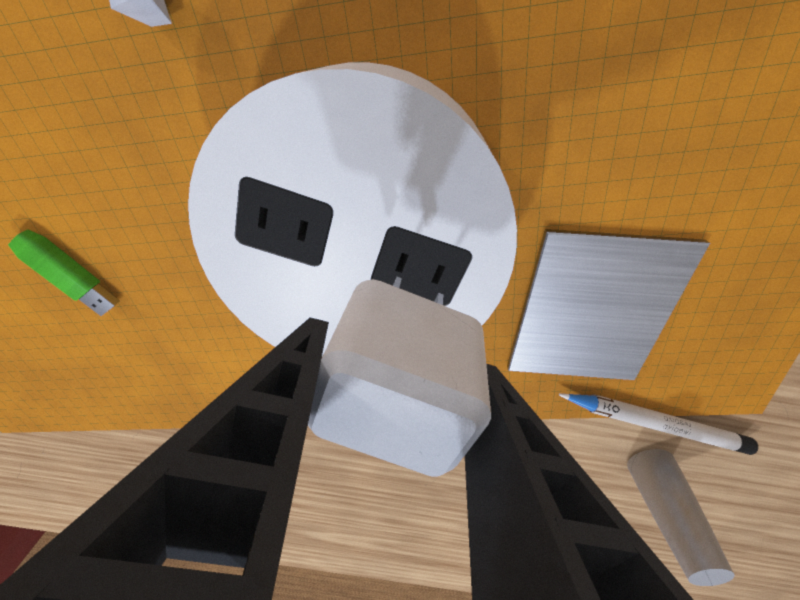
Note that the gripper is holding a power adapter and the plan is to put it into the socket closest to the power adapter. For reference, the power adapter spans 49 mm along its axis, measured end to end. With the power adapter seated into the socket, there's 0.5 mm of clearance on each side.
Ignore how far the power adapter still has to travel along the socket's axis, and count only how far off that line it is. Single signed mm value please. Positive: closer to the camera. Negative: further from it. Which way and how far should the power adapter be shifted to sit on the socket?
-2.0

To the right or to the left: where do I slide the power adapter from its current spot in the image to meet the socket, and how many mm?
To the right, 0.8 mm

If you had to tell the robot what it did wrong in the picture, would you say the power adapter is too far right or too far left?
I'd say it's too far left.

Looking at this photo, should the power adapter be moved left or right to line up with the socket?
It should be moved right.

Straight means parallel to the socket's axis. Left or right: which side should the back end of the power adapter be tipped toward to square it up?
Right

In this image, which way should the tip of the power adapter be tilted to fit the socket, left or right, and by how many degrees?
Left, 4 degrees

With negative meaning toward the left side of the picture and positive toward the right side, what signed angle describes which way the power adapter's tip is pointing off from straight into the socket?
+4°

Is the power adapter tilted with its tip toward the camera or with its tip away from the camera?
It's tilted 3° with its tip away from the camera.

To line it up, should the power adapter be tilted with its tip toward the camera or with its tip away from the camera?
Tilt it 3° with its tip toward the camera.
